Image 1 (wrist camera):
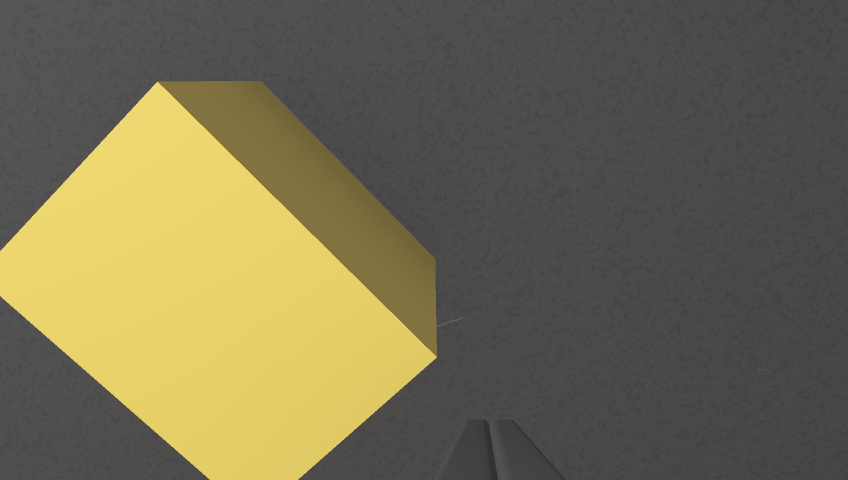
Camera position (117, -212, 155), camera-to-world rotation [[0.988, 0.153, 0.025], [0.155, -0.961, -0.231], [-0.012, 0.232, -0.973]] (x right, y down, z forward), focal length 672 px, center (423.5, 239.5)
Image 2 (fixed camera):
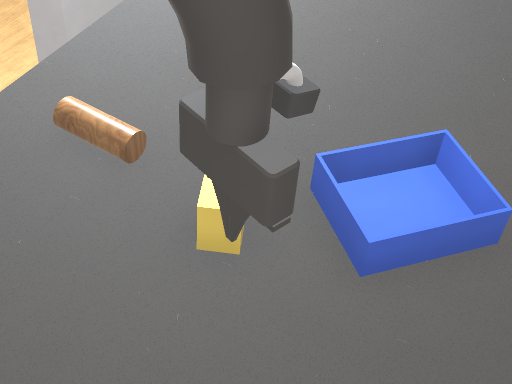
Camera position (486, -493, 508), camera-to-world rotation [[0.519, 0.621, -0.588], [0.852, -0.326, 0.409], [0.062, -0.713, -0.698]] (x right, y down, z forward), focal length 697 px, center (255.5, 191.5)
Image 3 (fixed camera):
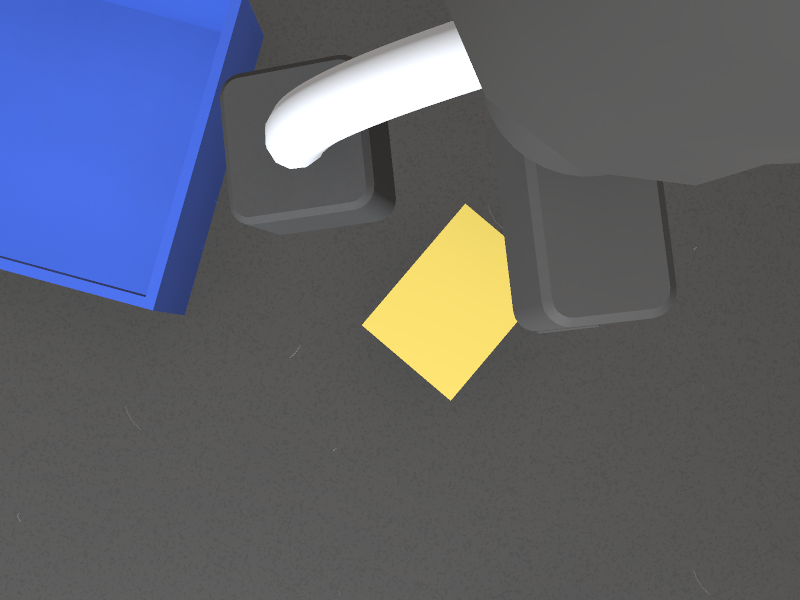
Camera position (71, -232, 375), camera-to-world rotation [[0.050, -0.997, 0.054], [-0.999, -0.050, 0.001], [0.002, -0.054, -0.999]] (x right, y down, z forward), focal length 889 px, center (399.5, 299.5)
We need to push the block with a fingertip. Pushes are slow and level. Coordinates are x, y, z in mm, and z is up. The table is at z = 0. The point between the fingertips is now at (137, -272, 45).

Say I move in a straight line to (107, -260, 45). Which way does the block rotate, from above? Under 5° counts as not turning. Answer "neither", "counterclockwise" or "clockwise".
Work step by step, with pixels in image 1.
The push goes from (489, 432) to (334, 344).
In image 1, it goes mostly left.
The center of mass is at (258, 265). Projected to the push's height, it's at (234, 290).
The push's line passes through the center of mass.
Pushing left, through the center of mass, slides it with almost no turn.
Answer: neither

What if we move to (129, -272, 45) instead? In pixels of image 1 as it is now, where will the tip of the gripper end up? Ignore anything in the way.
(448, 426)

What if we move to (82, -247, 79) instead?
(106, 321)
